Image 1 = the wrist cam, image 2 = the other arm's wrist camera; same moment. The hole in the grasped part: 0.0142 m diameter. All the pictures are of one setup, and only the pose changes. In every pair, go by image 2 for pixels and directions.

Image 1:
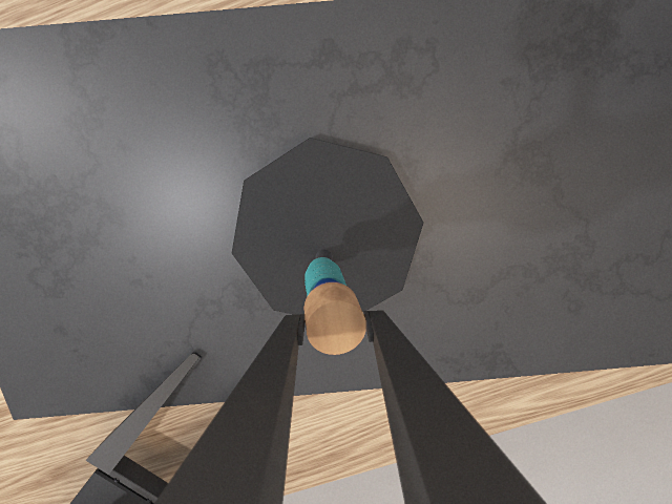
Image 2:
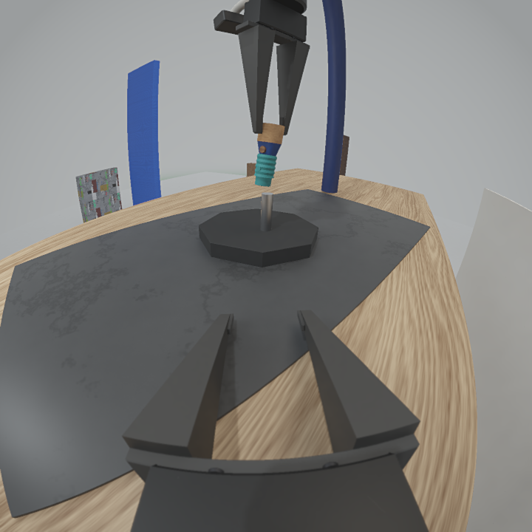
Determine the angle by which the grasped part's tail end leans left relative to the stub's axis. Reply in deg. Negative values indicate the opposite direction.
-6.0
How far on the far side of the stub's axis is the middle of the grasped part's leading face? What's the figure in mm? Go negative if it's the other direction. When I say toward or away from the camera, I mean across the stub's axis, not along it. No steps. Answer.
5.7
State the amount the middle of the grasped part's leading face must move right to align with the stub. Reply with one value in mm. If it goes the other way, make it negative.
6.1
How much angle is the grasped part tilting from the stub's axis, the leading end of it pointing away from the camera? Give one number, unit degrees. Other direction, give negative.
-2.5
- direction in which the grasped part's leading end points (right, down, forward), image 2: [-0.15, 0.88, 0.44]

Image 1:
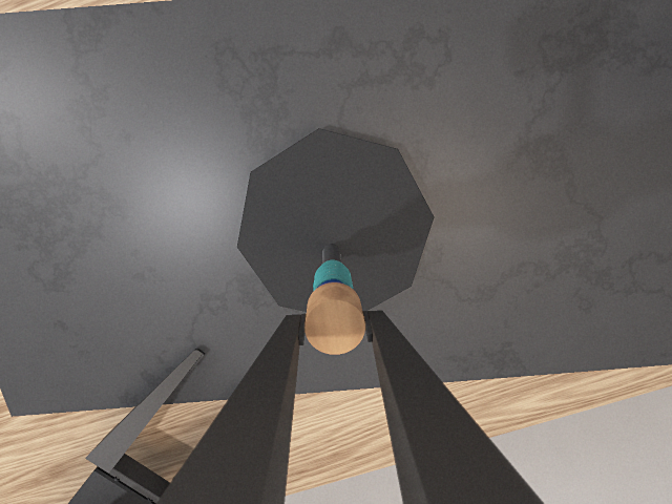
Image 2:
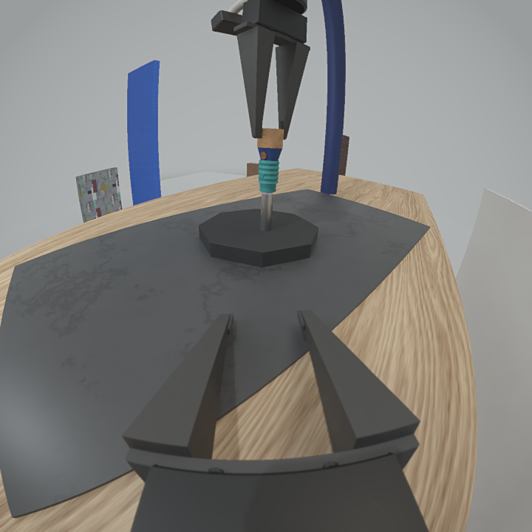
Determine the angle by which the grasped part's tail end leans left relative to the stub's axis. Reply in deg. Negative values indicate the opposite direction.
0.0
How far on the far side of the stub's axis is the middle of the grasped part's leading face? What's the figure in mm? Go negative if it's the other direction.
0.0
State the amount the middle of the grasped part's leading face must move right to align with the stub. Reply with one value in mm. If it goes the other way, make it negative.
0.0
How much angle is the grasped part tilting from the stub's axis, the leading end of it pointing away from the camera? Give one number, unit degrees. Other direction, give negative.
0.0
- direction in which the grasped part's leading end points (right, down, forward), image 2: [-0.05, 0.87, 0.49]

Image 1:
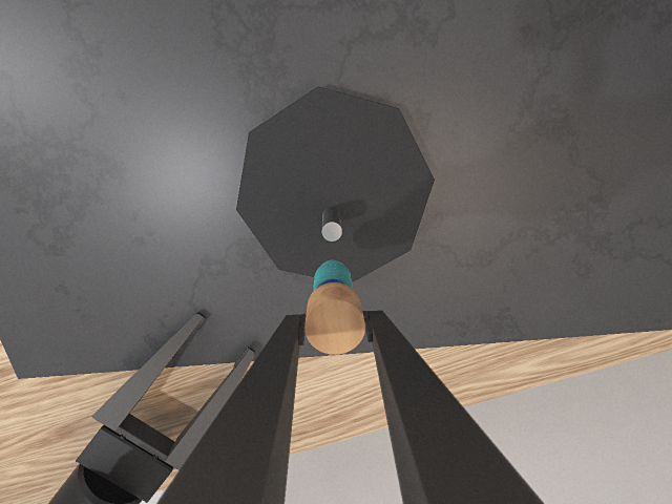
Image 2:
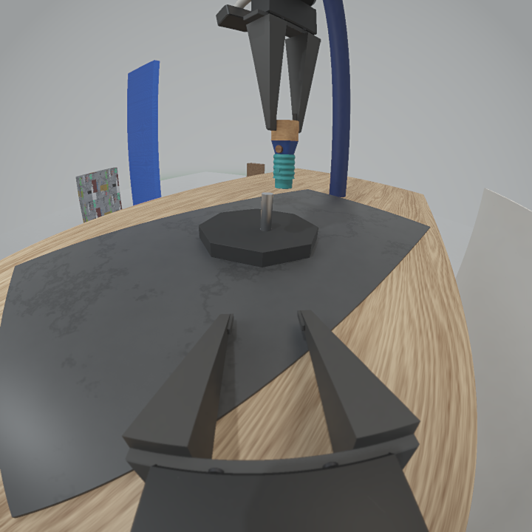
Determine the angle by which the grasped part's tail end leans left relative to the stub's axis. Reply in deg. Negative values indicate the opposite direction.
2.1
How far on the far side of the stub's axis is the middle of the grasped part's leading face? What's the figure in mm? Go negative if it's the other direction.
-18.4
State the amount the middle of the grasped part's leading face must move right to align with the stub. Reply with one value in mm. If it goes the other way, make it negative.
-17.4
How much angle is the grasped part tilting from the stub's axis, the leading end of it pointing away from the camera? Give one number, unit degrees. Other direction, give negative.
-2.3
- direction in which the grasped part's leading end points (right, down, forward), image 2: [-0.01, 0.89, 0.45]

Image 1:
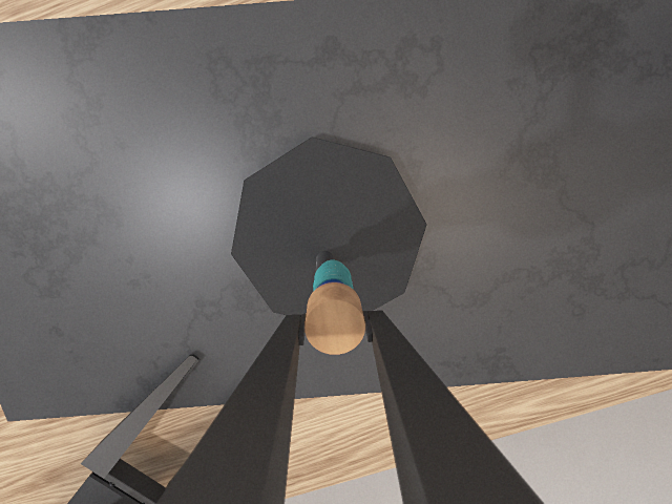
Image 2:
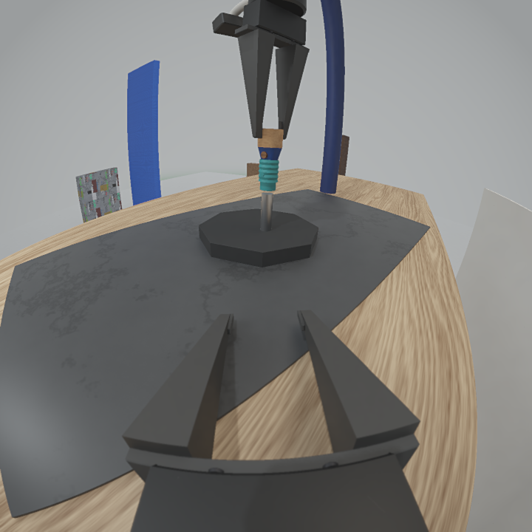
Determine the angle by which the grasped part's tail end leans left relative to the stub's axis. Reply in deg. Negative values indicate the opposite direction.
0.0
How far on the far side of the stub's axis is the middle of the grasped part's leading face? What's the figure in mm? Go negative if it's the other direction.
7.9
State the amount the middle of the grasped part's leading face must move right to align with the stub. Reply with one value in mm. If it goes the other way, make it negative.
0.0
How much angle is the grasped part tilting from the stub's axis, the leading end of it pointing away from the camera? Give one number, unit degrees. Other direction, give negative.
0.0
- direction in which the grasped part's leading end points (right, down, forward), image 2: [-0.05, 0.87, 0.49]

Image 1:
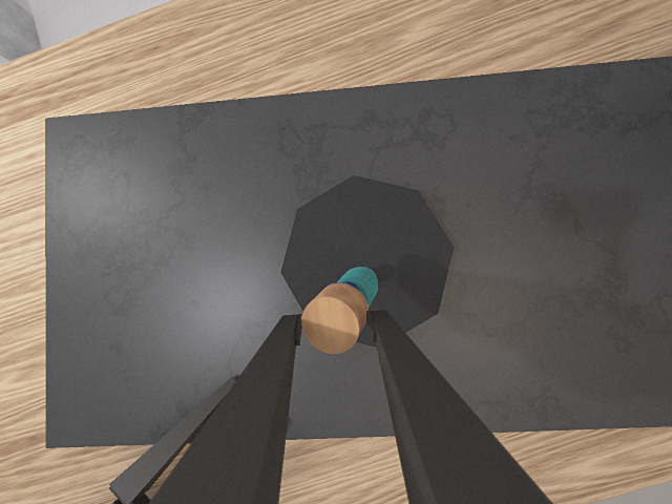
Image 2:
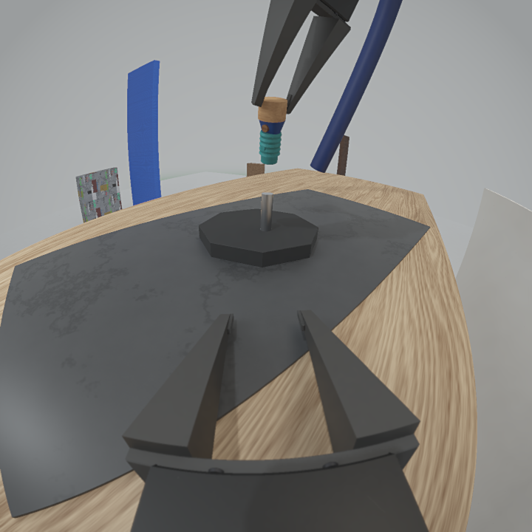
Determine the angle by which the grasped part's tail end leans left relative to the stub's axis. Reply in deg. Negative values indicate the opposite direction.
-0.6
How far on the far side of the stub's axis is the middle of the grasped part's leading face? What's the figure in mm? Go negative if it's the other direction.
-0.2
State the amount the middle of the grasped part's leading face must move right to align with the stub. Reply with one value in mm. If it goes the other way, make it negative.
0.1
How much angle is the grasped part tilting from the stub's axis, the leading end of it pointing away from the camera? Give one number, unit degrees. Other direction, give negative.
20.8
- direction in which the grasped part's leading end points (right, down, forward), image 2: [-0.05, 0.64, 0.76]

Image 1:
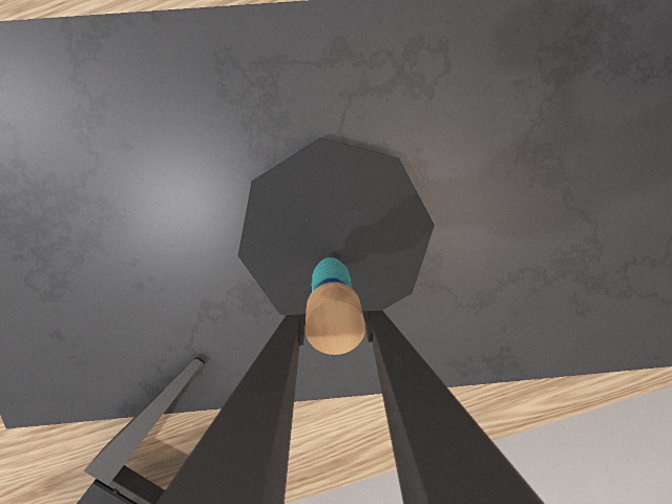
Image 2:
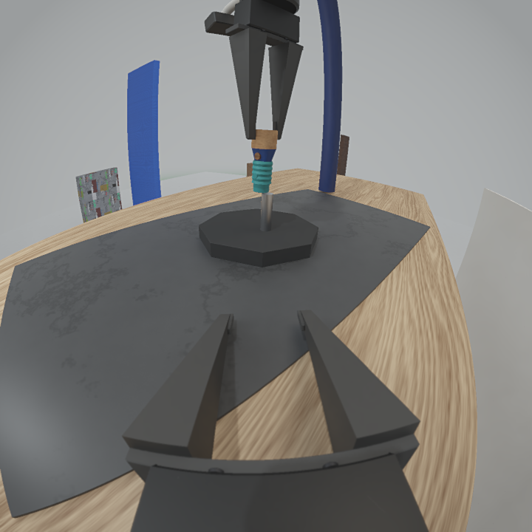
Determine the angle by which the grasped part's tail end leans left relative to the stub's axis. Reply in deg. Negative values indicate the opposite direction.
-1.2
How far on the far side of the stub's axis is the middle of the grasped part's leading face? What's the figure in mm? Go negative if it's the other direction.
3.9
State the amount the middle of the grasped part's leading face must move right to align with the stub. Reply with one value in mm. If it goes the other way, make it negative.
7.8
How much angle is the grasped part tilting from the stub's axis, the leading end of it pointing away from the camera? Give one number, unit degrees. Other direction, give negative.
1.5
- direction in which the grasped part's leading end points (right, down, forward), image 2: [-0.07, 0.86, 0.51]
